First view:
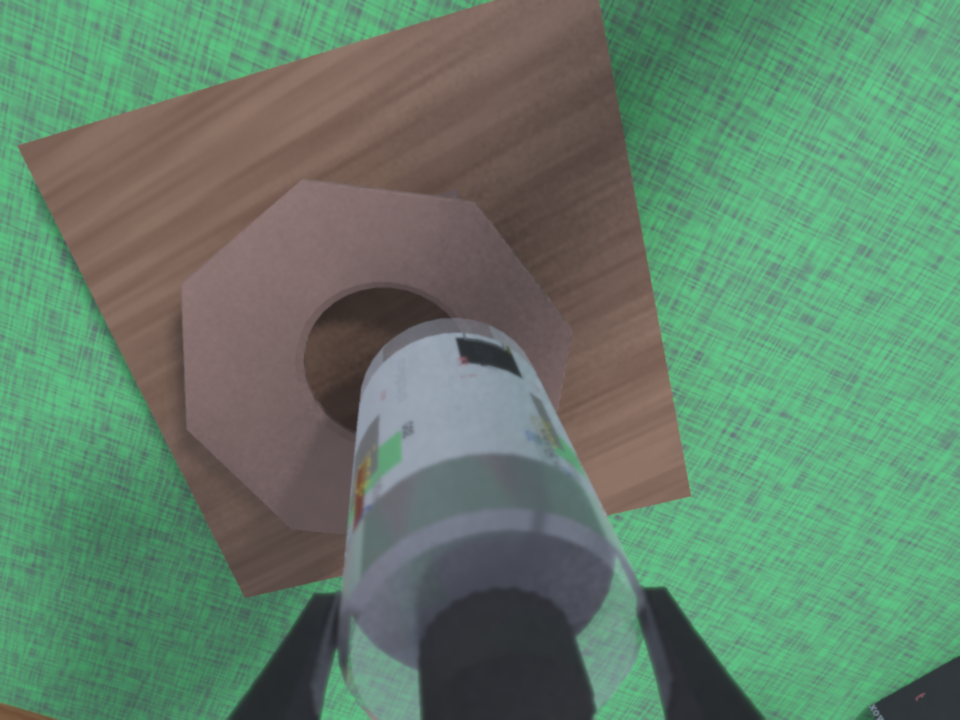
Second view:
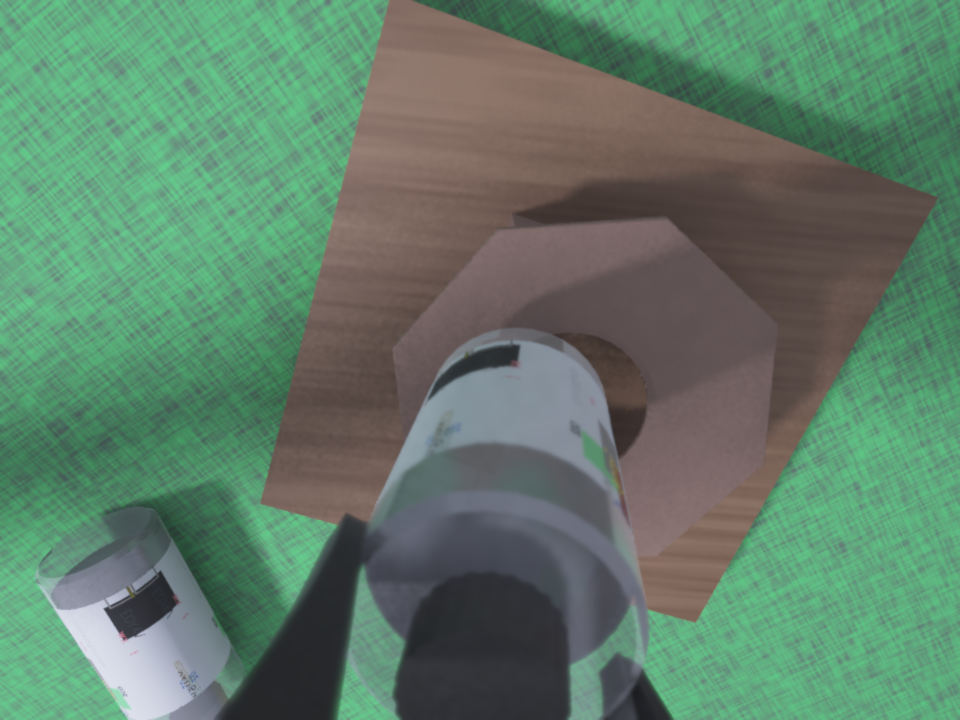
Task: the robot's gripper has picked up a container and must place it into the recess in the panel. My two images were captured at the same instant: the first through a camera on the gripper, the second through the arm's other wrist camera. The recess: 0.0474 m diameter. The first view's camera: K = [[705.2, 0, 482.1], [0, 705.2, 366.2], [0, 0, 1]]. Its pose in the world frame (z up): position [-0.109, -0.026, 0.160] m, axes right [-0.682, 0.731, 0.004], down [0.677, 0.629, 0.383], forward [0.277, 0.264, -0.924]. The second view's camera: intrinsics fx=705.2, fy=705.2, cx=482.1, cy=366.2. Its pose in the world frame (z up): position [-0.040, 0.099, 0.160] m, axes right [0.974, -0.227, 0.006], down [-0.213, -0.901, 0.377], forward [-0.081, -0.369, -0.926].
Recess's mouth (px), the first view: (386, 370)
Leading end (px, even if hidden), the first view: (450, 400)
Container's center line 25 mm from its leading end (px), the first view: (458, 447)
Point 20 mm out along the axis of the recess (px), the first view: (377, 400)
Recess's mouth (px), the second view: (567, 411)
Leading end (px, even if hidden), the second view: (517, 410)
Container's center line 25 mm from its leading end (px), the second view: (512, 453)
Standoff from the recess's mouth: 20.3 mm
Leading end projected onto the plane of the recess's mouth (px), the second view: (513, 379)
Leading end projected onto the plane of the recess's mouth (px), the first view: (452, 369)
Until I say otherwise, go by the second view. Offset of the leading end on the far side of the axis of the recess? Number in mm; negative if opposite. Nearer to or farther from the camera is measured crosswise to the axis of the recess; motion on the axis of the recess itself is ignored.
-13.1
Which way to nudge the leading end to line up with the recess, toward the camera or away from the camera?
Away
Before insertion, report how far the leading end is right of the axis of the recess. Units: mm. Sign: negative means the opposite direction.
-13.2
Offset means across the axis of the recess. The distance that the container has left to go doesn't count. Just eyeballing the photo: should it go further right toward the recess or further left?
It should go further right.
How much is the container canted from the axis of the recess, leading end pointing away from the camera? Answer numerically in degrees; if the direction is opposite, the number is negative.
4.6
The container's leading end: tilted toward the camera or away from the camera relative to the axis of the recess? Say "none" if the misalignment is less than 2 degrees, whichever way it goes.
Away
